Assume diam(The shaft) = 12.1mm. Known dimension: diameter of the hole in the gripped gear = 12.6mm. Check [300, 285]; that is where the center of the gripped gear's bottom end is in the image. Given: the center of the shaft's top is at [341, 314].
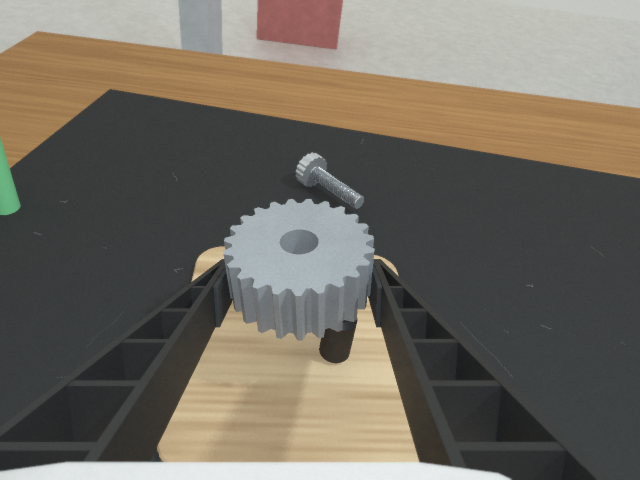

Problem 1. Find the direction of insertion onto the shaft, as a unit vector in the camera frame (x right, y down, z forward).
[-0.11, 0.77, 0.63]
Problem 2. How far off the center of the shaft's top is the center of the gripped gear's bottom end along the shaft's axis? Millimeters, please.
12.3 mm
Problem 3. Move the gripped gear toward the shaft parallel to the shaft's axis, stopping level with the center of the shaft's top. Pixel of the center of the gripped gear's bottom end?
[297, 309]
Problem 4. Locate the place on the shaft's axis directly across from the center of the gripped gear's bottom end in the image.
[346, 290]
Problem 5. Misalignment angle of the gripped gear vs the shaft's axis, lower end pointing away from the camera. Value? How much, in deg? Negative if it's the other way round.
1
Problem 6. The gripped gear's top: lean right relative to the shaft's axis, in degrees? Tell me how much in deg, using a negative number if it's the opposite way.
-6
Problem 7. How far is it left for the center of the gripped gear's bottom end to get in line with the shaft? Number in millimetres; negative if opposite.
-16.1
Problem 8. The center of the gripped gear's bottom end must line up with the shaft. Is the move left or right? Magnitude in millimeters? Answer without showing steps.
Right, 16.1 mm
